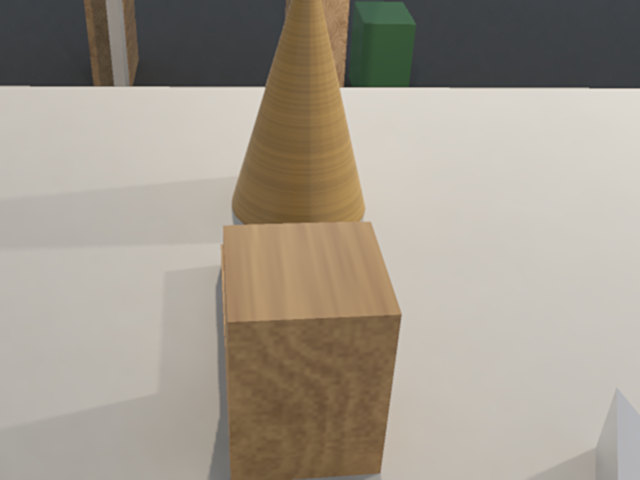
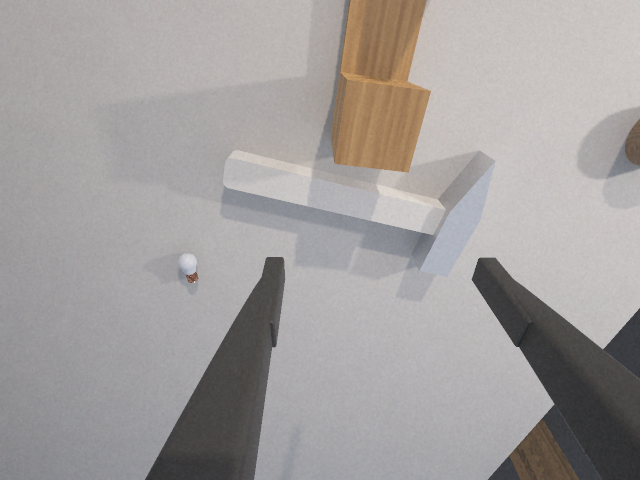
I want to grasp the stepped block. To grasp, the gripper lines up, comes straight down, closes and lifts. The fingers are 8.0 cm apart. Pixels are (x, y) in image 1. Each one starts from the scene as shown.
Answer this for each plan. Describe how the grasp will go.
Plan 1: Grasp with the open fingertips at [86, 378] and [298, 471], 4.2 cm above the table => The fingers miss it, and close on air.
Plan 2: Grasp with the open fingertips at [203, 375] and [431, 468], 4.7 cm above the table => A finger catches its edge, and pushes it aside.
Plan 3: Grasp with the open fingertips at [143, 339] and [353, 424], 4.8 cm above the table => It slips out as the fingers close.
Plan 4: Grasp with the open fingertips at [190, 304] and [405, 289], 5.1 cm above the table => It's held firmly, and lifts cleanly.
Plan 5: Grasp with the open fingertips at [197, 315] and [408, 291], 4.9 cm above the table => It's held firmly, and lifts cleanly.
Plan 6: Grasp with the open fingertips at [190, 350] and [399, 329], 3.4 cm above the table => It's held firmly, and lifts cleanly.
